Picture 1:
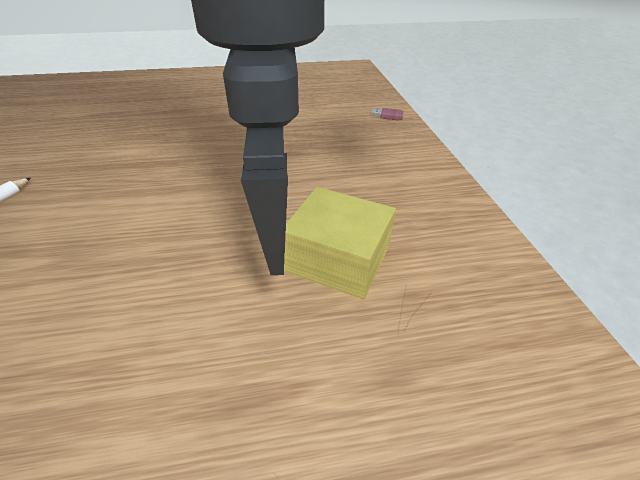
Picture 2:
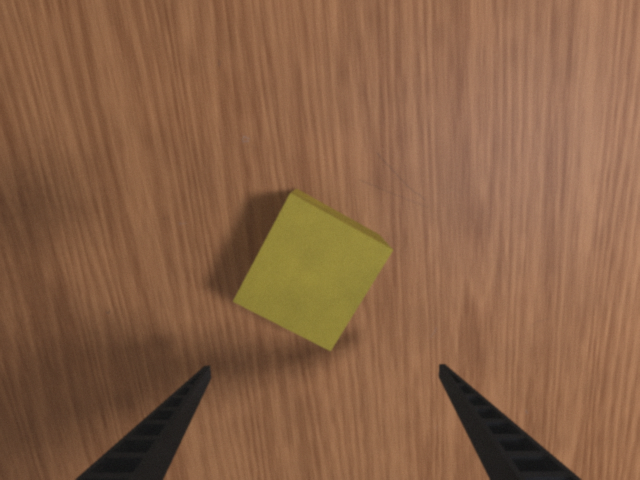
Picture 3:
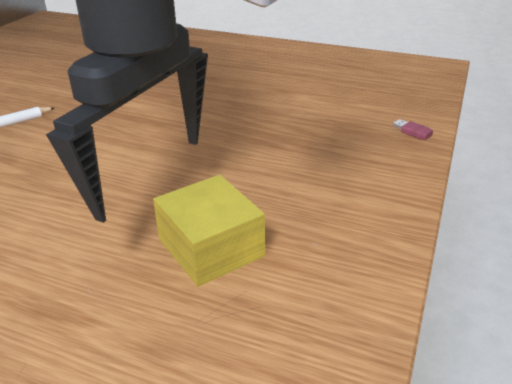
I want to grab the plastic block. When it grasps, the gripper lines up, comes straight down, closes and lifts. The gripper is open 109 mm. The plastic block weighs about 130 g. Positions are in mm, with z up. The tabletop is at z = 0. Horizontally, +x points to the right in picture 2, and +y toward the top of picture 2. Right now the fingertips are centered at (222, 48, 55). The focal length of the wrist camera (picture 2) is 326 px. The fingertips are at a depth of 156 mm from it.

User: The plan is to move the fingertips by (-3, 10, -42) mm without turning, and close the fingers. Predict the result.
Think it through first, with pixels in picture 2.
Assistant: Open fingertips: (227, 314) and (409, 312)
Their height above the table: 13 mm
Way in: clear.
The fingers overlap it by 26 mm from their tips.
They meet a corner or a slope.
That's too steep for friction to hold.
Answer: It slips out as the fingers close.

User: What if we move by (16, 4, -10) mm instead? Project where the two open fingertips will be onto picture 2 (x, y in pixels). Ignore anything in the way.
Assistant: (247, 353) and (463, 352)

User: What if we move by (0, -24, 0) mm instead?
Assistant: (214, 414) and (435, 413)

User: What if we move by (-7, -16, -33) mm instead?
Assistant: (219, 361) and (404, 360)
